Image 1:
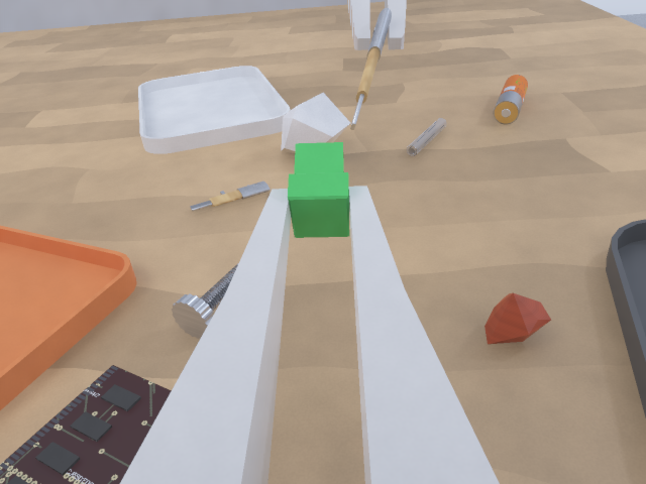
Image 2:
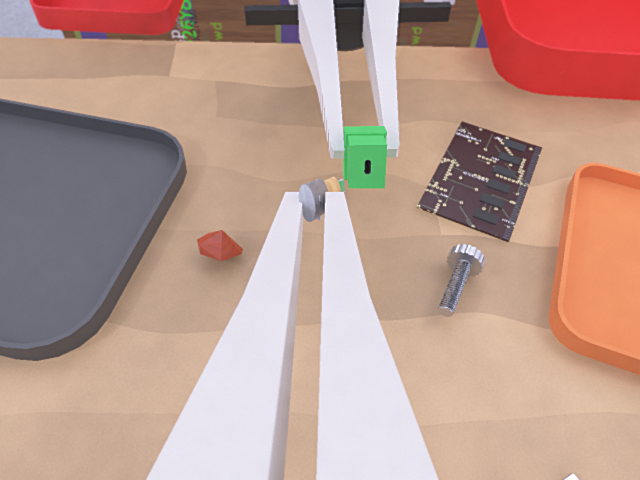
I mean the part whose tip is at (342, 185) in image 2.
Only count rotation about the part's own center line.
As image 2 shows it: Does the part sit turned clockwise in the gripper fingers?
no
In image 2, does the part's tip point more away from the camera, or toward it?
away
